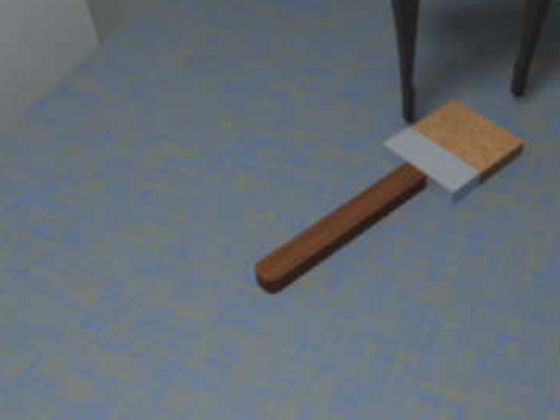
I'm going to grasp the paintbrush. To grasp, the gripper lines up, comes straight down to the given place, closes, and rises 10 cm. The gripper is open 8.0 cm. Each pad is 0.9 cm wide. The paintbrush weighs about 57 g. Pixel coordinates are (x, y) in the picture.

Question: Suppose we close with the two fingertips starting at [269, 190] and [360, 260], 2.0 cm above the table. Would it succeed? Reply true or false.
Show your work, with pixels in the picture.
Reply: Way in: clear.
Between the pads: nothing. They close 0.8 cm short of it.
Answer: false
